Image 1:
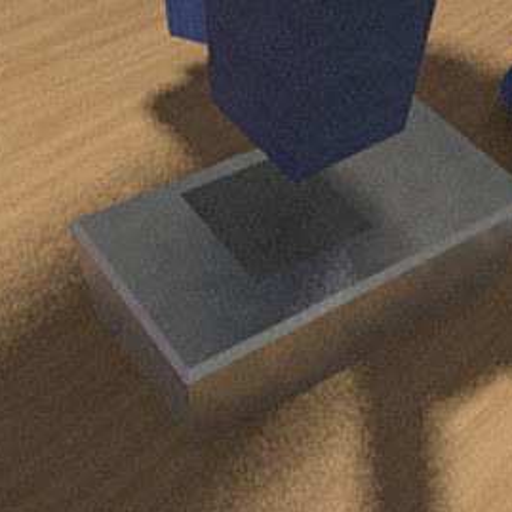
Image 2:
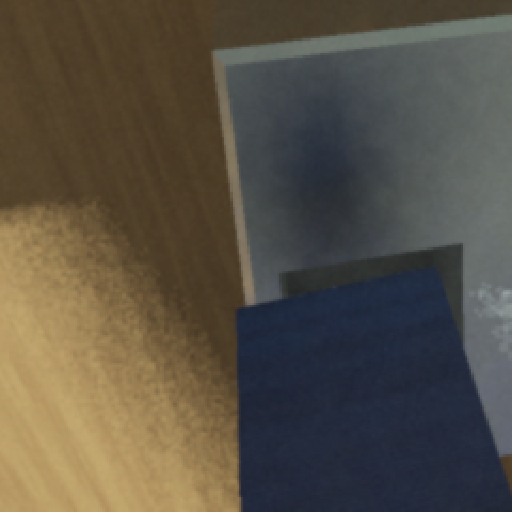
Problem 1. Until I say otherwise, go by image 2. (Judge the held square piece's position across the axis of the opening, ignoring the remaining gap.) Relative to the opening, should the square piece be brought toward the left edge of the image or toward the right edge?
It should be brought toward the right edge.
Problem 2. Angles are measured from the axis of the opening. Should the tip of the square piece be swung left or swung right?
It should be swung right.
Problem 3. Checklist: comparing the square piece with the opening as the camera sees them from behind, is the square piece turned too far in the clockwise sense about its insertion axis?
No
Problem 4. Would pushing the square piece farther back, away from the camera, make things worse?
No
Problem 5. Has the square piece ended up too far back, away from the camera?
No
